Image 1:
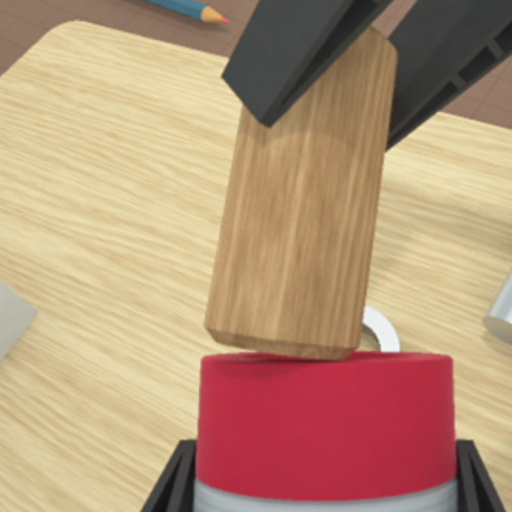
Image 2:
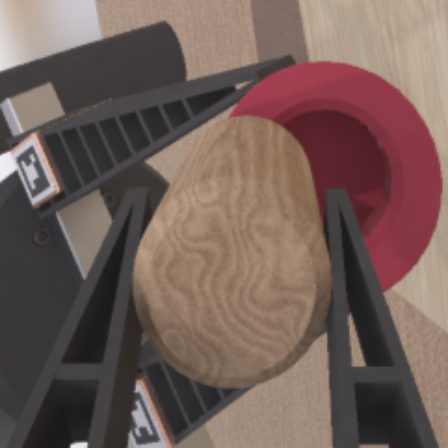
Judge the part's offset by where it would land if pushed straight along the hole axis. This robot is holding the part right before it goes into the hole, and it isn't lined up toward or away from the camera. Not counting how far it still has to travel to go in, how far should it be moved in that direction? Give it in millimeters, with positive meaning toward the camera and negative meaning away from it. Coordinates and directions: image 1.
-12.2 mm
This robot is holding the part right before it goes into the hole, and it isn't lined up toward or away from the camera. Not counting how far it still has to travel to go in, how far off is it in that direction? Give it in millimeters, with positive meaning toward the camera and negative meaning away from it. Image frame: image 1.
+12.2 mm
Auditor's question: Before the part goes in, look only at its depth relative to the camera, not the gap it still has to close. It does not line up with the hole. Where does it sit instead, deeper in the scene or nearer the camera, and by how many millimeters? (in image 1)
Nearer the camera, 12.2 mm
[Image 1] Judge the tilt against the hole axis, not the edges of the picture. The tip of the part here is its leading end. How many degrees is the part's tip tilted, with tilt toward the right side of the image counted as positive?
-7.6°
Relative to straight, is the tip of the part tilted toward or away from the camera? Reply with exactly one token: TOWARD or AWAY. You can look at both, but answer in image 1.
AWAY
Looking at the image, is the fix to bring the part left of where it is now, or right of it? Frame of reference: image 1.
The fix is to bring it right.
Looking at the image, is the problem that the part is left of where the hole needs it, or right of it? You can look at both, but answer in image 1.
It's left of it.
